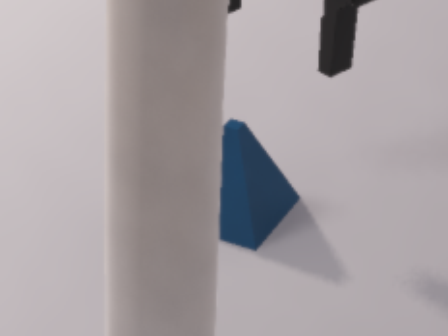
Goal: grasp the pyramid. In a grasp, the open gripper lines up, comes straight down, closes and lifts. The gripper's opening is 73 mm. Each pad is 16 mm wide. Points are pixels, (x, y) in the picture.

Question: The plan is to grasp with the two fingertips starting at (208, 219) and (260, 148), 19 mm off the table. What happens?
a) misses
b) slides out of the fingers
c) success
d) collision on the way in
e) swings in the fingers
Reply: c
